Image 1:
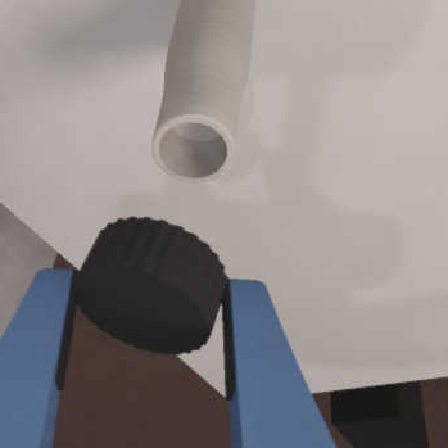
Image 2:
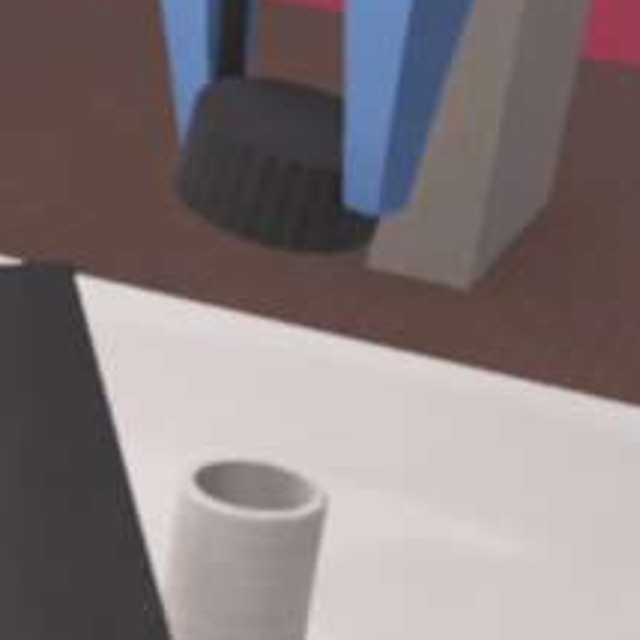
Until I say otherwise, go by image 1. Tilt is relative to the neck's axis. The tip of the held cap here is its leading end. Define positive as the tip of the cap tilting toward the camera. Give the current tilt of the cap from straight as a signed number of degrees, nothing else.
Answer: 2

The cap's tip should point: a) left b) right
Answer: a

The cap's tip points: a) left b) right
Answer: b

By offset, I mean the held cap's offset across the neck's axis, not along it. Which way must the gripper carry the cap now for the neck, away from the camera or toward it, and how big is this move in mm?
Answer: Away from the camera, 6 mm.

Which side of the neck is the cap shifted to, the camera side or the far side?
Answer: The camera side, 6 mm.

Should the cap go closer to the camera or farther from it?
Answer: Farther

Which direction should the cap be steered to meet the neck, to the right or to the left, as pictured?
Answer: It should be steered to the right.

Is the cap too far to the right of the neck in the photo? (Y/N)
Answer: N
